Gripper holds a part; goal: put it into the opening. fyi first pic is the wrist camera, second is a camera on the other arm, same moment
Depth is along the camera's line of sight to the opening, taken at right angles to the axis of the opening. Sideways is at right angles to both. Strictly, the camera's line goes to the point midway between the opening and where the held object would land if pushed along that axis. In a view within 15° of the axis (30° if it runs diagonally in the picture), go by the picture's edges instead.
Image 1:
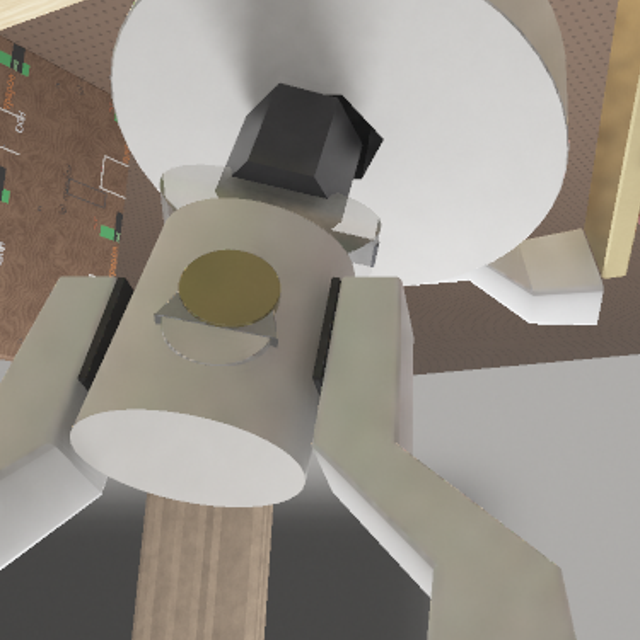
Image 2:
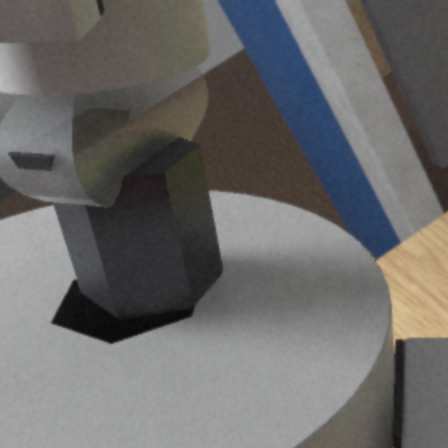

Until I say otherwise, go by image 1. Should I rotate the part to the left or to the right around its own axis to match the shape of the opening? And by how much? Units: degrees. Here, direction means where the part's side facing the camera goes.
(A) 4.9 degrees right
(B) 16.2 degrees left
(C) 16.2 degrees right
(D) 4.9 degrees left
B
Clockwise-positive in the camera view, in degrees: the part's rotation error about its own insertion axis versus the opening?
16.2°
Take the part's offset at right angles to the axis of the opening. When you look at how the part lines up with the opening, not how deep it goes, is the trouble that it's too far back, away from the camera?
No
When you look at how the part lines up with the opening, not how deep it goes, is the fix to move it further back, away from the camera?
Yes
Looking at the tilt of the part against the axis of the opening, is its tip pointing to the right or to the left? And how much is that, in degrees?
Right, 3.0 degrees
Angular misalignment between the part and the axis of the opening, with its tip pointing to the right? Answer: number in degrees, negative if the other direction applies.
3.0
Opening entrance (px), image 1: (321, 139)
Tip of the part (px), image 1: (306, 127)
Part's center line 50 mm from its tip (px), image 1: (213, 398)
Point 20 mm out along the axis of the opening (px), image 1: (299, 230)
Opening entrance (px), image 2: (130, 297)
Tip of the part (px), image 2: (155, 286)
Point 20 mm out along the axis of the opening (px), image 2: (85, 148)
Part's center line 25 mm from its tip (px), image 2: (105, 88)
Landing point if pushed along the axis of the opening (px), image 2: (156, 289)
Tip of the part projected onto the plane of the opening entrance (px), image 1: (307, 124)
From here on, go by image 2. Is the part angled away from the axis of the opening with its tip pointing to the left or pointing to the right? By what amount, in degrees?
Left, 1.1 degrees
